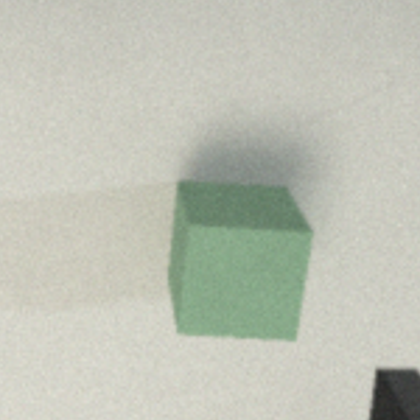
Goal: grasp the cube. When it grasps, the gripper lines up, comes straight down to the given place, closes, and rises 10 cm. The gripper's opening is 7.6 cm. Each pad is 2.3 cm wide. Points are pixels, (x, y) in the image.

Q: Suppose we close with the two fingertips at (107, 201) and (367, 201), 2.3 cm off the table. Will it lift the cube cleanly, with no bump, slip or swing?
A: Yes.
